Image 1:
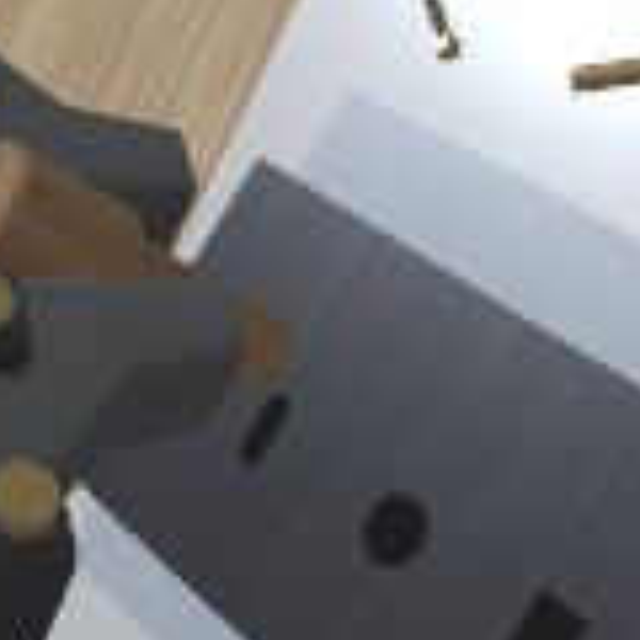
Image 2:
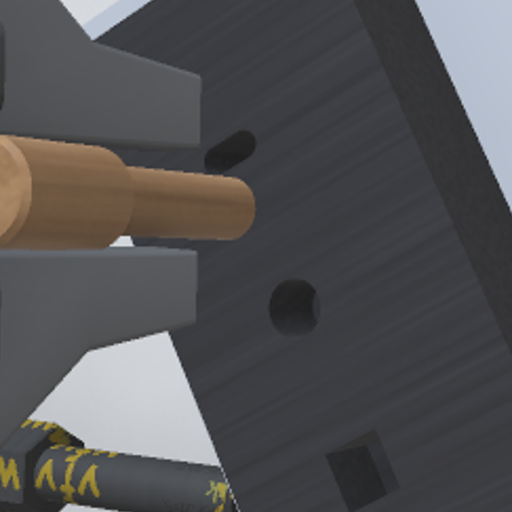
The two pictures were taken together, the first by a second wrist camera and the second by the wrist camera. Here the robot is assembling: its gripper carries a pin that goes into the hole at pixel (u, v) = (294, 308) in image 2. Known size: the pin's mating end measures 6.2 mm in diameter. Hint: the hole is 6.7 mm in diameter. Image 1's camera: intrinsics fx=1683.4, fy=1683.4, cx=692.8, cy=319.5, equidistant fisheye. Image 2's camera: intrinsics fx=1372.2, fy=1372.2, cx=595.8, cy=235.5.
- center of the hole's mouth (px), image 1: (394, 530)
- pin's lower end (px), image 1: (264, 349)
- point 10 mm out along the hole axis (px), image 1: (323, 500)
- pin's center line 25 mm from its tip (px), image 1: (43, 232)
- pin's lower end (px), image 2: (229, 208)
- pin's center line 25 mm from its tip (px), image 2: (42, 195)
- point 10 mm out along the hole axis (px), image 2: (240, 310)
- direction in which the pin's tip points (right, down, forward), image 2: [0.36, 0.03, 0.93]
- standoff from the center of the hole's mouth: 17.4 mm
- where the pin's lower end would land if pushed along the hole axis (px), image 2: (324, 215)
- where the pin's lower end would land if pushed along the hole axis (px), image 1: (388, 413)
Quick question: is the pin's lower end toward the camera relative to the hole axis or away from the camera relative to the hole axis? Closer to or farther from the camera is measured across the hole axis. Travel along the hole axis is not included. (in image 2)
toward
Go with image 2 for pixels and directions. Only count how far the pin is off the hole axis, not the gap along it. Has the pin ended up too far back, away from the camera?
No
